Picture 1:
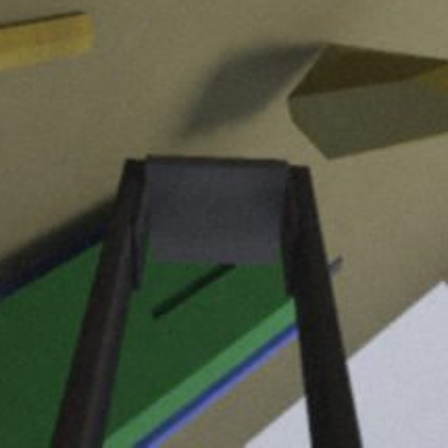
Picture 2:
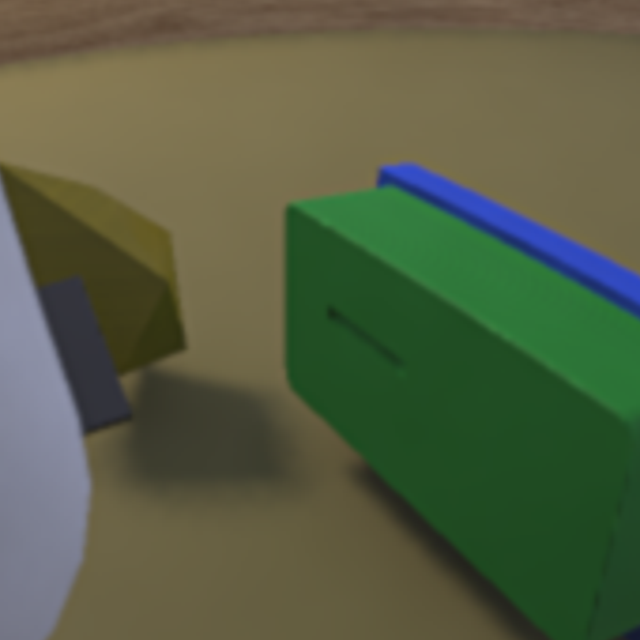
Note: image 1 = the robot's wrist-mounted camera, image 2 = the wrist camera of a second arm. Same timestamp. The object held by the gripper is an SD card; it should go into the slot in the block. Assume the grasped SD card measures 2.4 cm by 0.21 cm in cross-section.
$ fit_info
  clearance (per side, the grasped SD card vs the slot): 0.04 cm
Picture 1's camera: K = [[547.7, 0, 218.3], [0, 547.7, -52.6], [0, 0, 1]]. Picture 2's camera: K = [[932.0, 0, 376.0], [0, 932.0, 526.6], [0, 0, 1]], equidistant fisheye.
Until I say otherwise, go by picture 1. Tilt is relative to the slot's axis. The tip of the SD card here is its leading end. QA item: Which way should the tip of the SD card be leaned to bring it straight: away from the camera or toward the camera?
The tip should be leaned 6° away from the camera.
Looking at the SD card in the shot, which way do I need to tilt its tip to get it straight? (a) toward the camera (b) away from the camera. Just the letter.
b
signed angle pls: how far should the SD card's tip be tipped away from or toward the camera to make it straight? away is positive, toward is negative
+6°
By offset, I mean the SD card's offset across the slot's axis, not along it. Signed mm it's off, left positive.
-5 mm
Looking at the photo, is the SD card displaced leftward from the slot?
No
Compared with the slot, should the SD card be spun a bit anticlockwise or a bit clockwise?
anticlockwise
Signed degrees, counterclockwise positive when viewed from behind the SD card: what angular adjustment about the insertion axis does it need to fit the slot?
+34
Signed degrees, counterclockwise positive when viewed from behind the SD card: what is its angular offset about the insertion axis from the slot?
-34
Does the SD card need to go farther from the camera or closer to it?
Farther from the camera, by 9 mm.
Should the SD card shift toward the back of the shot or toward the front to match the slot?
Toward the back
